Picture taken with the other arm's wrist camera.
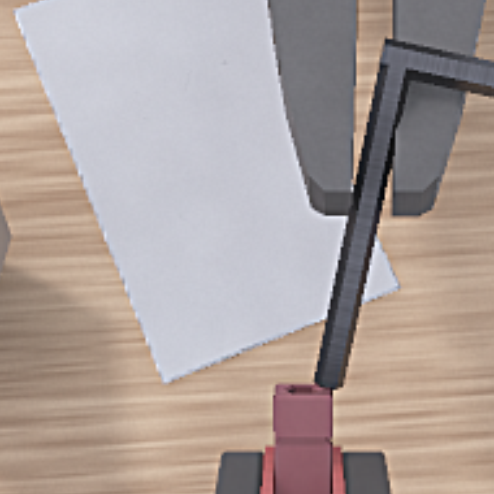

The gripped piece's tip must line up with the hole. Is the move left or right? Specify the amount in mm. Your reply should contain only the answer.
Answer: left, 4 mm

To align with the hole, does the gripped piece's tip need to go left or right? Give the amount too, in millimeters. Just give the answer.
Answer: left, 4 mm

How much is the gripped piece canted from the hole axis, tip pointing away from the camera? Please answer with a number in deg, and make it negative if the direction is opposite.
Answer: 0

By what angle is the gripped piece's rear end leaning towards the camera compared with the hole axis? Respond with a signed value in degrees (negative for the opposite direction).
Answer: 0

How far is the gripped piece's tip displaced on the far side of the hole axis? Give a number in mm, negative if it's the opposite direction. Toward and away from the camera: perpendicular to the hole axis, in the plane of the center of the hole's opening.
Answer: 0

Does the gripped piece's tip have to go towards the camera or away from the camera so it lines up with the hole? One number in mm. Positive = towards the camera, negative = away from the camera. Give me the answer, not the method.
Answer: 0

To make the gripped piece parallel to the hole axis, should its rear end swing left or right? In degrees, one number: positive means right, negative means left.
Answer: -11

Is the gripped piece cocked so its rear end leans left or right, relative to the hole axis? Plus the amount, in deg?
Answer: right, 11 degrees

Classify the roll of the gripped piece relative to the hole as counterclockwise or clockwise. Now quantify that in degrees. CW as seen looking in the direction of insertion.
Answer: Unclear from this view: somewhere between 4 degrees clockwise and 36 degrees counterclockwise. I'd look again from closer, or from another side.

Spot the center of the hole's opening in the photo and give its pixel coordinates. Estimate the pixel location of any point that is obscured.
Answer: [303, 389]

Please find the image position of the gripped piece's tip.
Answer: [327, 386]

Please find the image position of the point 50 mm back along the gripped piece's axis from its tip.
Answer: [401, 41]

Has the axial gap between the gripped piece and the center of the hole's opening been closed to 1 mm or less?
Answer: yes

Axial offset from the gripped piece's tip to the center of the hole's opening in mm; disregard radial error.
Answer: 1 mm

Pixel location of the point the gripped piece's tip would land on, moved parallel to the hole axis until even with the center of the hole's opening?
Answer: [327, 389]

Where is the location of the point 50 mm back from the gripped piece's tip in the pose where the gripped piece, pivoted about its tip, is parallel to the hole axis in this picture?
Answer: [330, 34]

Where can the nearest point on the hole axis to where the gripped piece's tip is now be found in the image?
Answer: [303, 385]
